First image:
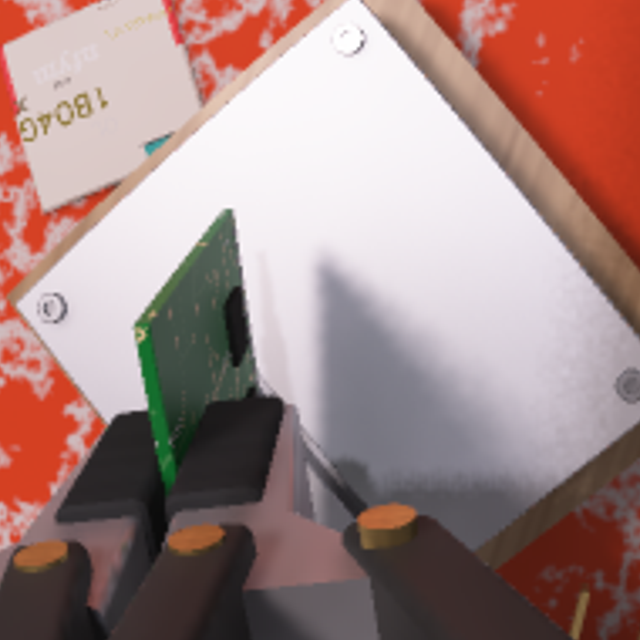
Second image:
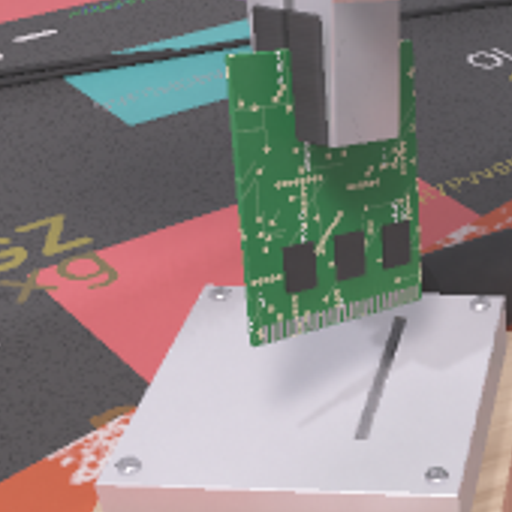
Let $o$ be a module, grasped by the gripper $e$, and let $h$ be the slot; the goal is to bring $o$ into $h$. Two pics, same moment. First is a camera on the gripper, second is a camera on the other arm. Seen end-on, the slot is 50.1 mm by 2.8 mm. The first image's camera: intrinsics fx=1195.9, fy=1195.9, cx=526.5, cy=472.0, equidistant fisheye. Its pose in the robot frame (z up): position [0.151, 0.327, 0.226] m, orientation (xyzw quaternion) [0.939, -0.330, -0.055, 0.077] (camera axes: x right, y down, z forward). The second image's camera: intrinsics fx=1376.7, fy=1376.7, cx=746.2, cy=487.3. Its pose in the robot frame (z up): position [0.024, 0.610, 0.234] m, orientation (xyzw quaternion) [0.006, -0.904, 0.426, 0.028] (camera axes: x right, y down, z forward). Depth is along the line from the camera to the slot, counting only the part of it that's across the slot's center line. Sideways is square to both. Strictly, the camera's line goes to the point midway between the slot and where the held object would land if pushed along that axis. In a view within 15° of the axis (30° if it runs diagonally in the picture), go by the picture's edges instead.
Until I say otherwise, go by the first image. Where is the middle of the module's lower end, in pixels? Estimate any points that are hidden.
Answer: [252, 375]
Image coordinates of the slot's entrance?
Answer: [277, 412]
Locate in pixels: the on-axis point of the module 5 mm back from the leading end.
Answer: [248, 386]
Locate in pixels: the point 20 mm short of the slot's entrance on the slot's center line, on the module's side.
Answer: [242, 431]
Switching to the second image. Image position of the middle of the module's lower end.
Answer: [341, 321]
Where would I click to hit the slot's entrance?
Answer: [381, 374]
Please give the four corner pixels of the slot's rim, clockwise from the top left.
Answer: [394, 317], [406, 317], [366, 438], [353, 438]
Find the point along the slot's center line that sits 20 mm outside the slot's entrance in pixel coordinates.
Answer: [371, 302]
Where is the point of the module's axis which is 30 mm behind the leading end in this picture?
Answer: [333, 189]
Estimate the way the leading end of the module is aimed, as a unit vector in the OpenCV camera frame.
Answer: [-0.06, 0.91, 0.41]
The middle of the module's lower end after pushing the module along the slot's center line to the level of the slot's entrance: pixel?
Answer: [351, 386]
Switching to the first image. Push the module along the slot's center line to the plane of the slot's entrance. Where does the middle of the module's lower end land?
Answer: [284, 363]
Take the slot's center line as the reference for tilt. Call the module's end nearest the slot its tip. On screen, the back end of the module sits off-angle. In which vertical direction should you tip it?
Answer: Up
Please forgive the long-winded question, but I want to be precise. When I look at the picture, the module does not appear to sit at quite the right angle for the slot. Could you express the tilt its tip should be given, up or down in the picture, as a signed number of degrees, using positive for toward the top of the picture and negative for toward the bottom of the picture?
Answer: -15°
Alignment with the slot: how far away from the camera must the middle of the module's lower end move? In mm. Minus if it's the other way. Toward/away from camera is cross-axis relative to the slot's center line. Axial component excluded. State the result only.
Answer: 4.2
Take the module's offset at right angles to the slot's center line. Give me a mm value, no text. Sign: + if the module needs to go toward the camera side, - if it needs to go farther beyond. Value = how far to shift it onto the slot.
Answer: -4.2
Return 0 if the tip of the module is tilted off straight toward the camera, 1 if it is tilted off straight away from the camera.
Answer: 1
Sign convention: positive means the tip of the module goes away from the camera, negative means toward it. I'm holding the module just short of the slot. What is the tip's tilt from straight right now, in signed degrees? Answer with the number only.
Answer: 4
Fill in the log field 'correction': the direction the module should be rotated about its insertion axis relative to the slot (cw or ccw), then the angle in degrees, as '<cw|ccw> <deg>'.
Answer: ccw 34
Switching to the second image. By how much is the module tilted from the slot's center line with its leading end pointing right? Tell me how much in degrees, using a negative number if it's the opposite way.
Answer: -5
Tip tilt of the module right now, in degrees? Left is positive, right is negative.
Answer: +5°
